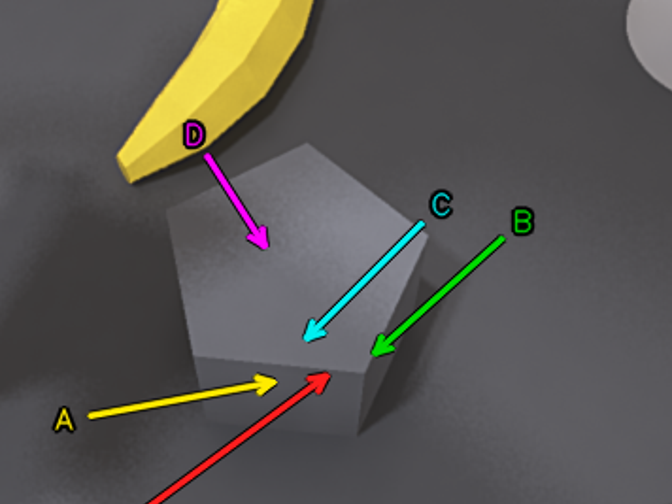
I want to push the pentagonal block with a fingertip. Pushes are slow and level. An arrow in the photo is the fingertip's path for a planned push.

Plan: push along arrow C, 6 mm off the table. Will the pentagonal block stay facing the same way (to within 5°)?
No
